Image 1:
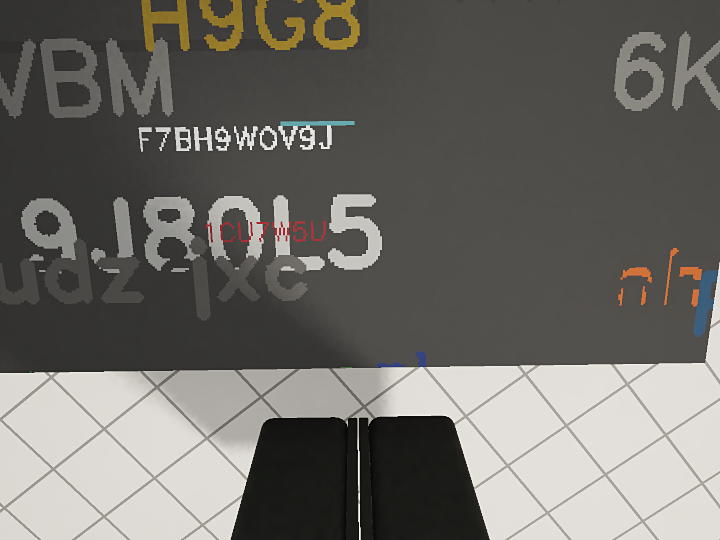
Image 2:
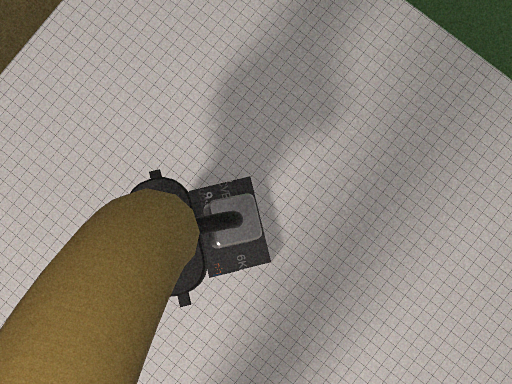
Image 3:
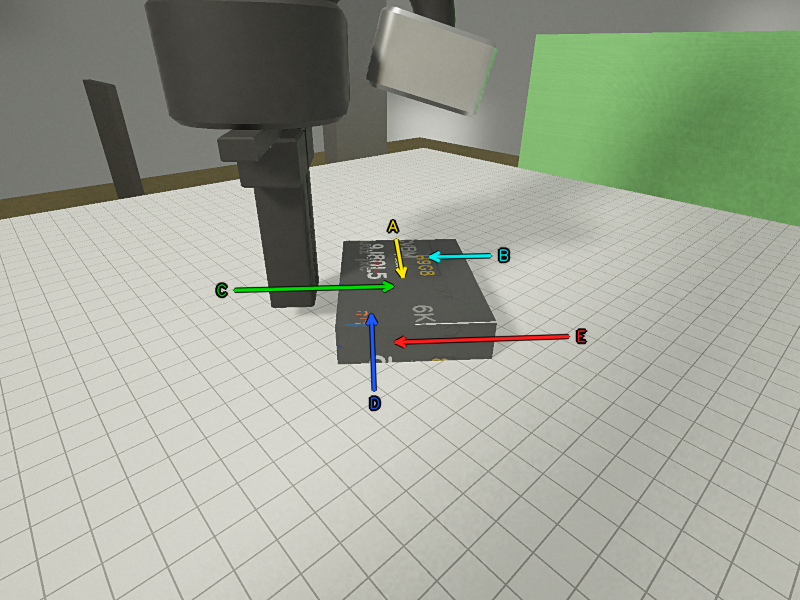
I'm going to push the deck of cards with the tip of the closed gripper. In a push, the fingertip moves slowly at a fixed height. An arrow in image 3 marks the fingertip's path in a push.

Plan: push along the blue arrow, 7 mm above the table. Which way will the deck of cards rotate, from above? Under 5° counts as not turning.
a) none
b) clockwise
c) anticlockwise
b
